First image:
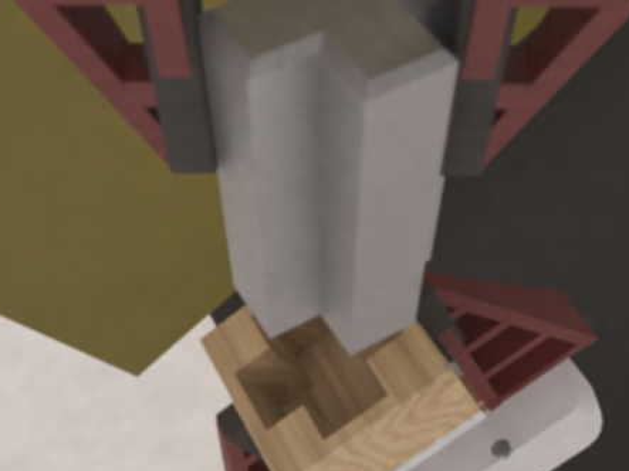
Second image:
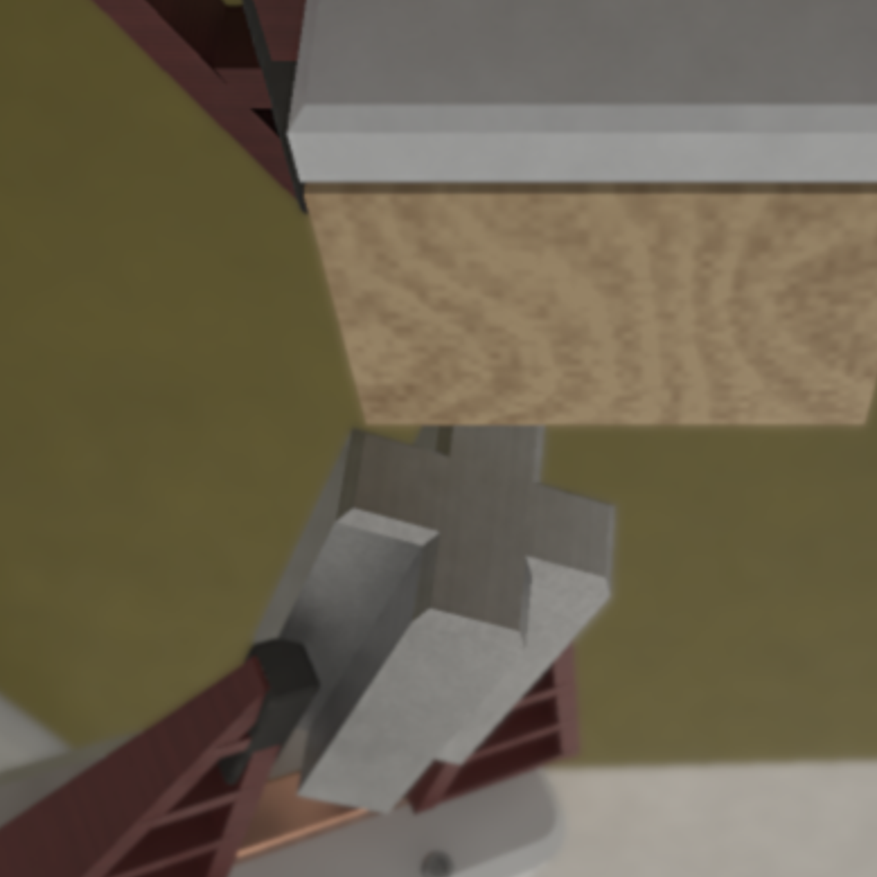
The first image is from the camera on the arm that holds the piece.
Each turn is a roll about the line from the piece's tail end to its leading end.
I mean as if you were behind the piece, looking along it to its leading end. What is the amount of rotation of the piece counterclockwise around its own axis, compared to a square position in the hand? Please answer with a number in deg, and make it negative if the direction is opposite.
+31.4
